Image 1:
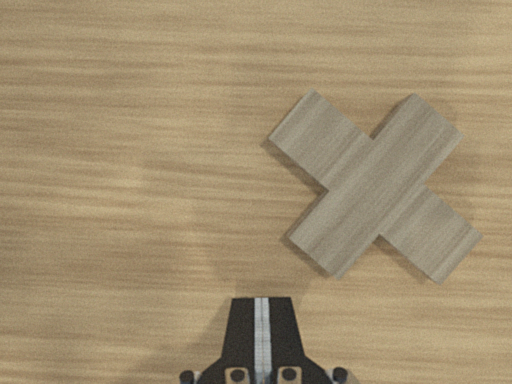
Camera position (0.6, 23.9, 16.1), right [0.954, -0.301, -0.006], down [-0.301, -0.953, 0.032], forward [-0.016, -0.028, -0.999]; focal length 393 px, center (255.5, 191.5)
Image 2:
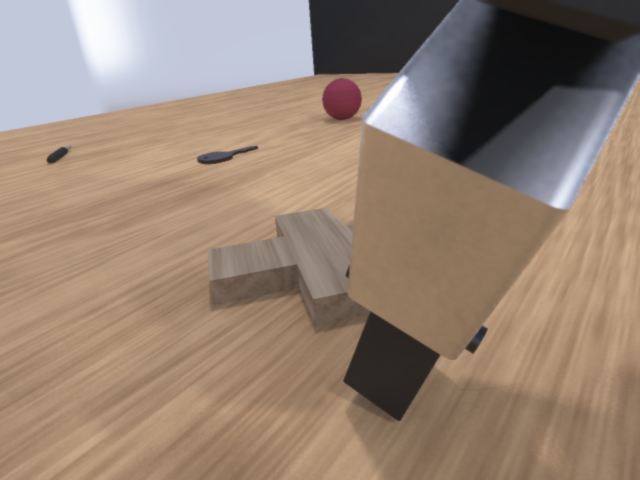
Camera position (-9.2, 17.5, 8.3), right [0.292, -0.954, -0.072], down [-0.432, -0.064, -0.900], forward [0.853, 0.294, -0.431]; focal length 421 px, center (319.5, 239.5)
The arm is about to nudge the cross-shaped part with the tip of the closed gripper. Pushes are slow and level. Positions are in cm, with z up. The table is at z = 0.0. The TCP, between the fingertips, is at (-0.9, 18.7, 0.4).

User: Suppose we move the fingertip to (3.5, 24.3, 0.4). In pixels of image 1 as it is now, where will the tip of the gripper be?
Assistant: (323, 149)

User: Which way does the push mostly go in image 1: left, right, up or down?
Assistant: up

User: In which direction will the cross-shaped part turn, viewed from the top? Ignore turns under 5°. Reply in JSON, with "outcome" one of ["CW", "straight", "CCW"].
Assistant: {"outcome": "CW"}

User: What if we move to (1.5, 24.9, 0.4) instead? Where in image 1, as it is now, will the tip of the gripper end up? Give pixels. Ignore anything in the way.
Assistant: (270, 148)

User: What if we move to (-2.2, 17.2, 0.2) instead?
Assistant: (241, 355)

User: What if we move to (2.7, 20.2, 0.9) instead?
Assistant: (336, 253)
